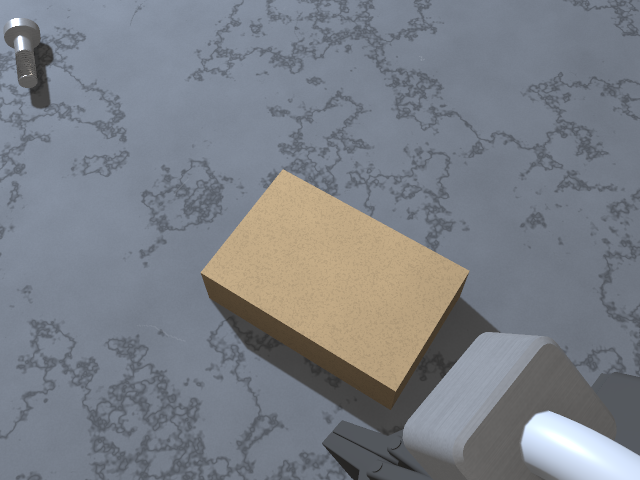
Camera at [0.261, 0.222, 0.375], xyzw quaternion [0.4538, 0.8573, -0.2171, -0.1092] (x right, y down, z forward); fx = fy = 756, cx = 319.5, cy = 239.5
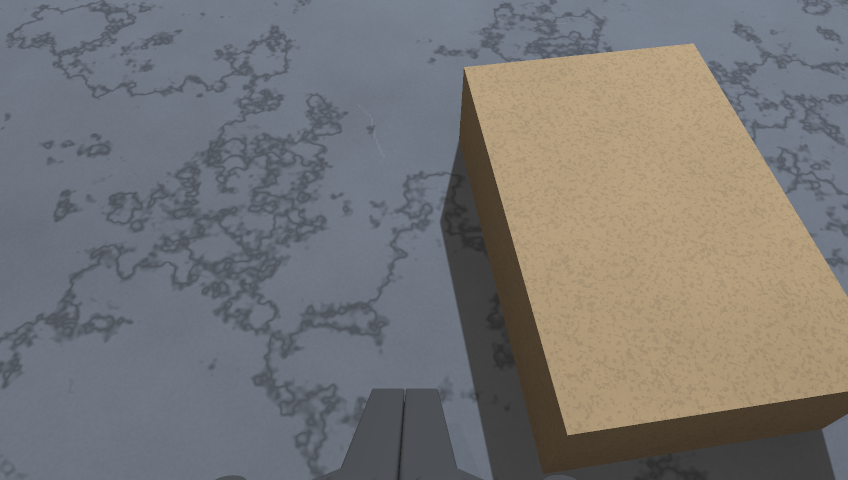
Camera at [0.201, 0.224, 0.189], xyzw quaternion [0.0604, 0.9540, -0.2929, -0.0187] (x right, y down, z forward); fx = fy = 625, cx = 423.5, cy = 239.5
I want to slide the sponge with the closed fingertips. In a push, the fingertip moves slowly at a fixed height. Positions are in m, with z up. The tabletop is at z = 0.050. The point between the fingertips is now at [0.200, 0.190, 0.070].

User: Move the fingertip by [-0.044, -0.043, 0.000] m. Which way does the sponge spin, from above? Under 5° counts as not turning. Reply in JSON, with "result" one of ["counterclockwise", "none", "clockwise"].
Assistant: {"result": "none"}
